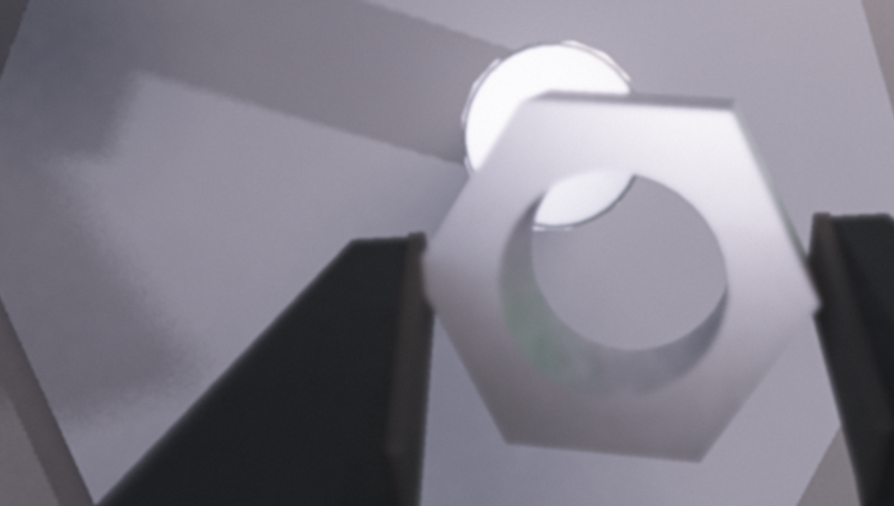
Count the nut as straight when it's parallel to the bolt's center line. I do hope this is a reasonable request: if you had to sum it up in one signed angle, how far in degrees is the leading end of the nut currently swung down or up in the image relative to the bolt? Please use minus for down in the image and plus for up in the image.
+4.9°
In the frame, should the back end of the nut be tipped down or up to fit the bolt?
up
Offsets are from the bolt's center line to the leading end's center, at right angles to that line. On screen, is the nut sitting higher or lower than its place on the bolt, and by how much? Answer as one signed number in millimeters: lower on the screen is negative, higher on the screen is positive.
-9.2 mm
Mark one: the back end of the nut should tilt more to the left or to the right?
right
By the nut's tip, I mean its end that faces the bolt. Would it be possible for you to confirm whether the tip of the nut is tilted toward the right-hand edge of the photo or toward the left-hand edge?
It is tilted toward the right-hand edge.
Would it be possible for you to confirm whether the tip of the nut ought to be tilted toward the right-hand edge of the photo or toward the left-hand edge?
It ought to be tilted toward the left-hand edge.
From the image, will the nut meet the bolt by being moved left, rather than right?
Yes
